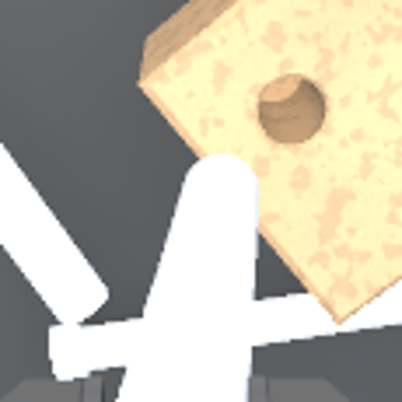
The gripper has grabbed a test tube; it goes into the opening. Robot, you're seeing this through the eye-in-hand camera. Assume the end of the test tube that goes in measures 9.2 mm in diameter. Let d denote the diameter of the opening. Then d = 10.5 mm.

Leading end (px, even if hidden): x=221, y=190
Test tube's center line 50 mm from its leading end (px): x=195, y=339
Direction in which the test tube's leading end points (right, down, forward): [0.08, -0.36, 0.93]
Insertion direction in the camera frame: [0.00, -0.36, 0.93]

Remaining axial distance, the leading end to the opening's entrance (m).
Can't tell exactly from nearly end-on: about 0.0310 to 0.0510 m. A side view would help.
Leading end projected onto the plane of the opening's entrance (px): x=211, y=120

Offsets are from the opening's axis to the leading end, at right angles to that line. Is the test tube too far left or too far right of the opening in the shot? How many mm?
Left, 12.5 mm

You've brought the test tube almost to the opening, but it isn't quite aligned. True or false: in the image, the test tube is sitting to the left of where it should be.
True

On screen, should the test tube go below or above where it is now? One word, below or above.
above

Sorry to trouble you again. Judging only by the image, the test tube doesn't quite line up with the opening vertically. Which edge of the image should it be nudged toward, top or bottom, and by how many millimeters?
Top, 1.3 mm

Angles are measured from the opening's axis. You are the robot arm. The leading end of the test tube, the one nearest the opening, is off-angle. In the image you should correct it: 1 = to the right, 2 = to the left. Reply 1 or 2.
2

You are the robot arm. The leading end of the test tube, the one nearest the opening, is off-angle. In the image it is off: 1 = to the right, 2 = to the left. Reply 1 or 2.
1
